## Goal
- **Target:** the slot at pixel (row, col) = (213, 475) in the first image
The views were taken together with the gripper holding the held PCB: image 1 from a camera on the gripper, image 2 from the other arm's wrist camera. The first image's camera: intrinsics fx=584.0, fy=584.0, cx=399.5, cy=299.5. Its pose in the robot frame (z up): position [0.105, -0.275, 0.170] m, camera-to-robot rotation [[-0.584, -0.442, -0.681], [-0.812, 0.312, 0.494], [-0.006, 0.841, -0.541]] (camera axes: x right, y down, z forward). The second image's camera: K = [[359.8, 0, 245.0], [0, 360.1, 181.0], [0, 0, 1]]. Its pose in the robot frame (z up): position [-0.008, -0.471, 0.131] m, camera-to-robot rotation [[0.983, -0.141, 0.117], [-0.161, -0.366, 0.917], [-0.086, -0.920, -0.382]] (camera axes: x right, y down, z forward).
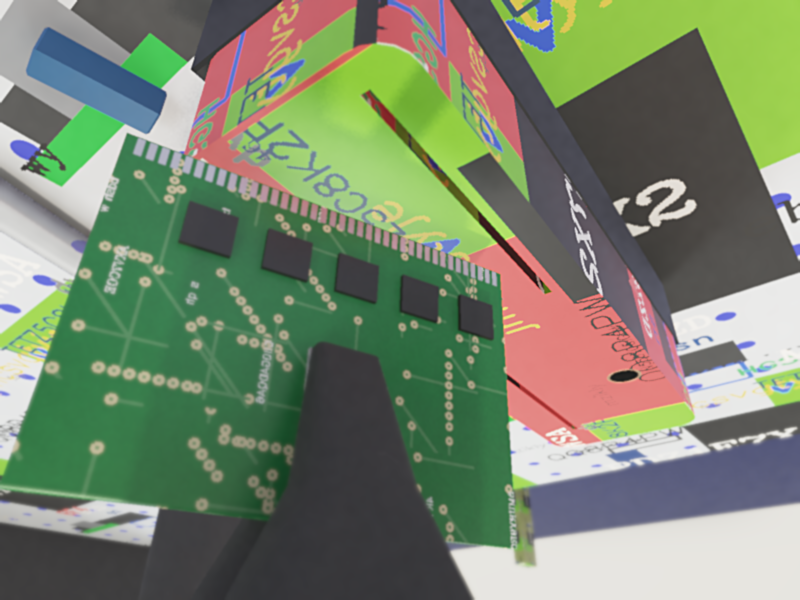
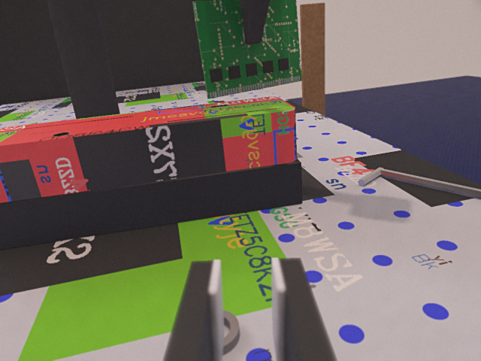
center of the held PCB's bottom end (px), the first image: (340, 214)
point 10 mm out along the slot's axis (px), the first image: (478, 248)
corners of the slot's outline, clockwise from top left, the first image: (363, 99), (373, 93), (550, 290), (542, 292)
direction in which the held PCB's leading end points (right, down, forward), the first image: [0.03, -0.87, 0.49]
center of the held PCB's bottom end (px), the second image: (258, 89)
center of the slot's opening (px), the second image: (224, 114)
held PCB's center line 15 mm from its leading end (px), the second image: (255, 67)
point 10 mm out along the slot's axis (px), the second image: (222, 99)
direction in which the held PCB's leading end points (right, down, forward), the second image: [0.12, 0.93, 0.33]
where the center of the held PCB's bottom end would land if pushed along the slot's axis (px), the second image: (259, 105)
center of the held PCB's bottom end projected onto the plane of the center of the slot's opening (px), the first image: (343, 172)
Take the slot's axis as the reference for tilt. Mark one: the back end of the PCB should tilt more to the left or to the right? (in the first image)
right
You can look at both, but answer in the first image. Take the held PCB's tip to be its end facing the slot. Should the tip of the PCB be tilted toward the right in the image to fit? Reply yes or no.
no
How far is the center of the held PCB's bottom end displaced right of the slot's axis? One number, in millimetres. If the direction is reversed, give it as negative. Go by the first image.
-28.9
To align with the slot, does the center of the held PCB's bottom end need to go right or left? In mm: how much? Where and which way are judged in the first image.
28.9 mm right
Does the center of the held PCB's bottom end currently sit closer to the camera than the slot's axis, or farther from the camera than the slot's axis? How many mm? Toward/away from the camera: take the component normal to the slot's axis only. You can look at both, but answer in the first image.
13.6 mm closer
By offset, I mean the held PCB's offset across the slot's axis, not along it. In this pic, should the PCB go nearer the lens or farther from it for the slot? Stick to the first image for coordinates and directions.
Farther
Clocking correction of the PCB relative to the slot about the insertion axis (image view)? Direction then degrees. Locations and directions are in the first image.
CW 23.4 deg
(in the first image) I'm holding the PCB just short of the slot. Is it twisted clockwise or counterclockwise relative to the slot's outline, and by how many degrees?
Counterclockwise, 23.4 degrees.
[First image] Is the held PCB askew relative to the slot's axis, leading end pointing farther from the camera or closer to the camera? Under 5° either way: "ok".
ok
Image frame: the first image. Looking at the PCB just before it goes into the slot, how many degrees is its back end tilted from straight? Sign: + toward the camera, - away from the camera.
-3.3°
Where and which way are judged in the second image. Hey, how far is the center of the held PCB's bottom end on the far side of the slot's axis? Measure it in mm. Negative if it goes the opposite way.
19.8
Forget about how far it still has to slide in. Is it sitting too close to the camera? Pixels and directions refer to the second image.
No
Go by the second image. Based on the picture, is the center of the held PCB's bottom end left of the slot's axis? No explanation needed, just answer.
no
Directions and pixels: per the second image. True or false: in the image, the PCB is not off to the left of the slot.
True
